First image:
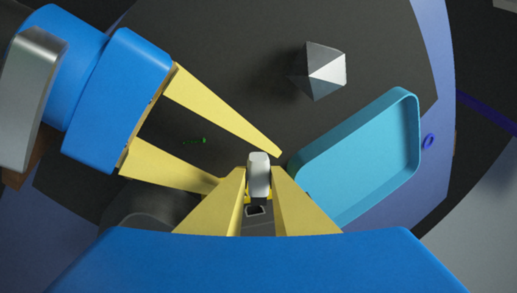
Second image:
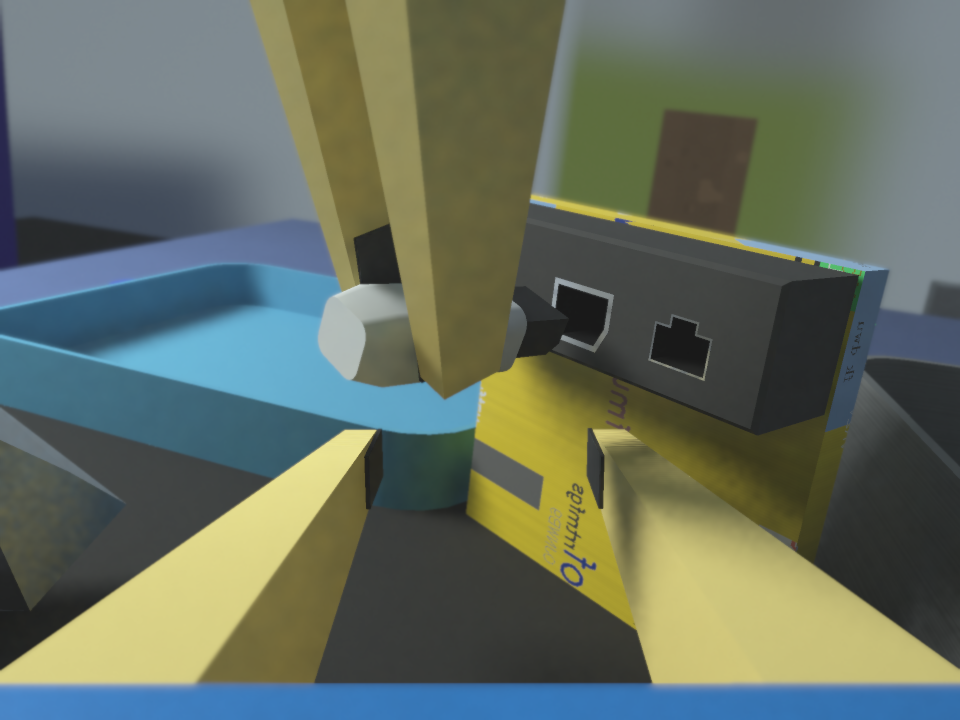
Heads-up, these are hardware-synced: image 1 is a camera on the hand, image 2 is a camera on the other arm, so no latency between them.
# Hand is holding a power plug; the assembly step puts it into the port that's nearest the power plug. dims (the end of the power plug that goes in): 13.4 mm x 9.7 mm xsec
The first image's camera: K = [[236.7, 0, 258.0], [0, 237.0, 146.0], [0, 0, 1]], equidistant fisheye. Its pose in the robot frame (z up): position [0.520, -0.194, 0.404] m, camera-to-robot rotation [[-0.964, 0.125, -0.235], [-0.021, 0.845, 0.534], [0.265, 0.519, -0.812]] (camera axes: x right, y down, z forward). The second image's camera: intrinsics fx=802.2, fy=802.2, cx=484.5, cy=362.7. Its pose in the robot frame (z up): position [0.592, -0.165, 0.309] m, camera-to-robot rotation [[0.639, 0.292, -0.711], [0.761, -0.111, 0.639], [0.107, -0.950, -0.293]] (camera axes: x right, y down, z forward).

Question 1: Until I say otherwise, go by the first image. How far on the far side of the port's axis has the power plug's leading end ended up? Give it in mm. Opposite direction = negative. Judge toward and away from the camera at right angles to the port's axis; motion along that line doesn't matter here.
+3.0
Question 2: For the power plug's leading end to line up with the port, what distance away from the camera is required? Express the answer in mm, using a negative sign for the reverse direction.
-3.0
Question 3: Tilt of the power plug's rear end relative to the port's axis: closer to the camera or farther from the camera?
Closer
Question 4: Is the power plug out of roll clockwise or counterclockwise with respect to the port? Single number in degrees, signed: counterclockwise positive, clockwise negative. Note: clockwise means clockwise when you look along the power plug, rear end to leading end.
-15.5
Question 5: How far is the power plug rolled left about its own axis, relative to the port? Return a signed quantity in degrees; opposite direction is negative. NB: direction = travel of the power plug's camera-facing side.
+15.5
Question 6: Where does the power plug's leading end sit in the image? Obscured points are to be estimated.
(258, 201)
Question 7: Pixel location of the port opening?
(254, 209)
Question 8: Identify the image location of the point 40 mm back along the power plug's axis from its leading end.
(258, 165)
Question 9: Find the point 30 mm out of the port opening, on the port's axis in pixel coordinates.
(254, 183)
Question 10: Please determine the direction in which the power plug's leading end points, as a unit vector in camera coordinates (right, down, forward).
[0.00, 0.82, 0.57]
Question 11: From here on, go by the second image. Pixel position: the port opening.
(579, 315)
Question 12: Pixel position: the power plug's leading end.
(539, 322)
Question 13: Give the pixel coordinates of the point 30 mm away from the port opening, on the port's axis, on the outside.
(466, 327)
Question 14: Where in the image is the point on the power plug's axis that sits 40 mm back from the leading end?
(379, 335)
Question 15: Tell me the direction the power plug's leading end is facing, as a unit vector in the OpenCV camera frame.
[0.73, -0.09, 0.67]
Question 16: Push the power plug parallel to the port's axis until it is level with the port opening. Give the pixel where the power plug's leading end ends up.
(564, 319)
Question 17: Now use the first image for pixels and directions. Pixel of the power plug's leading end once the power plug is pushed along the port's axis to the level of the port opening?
(258, 207)
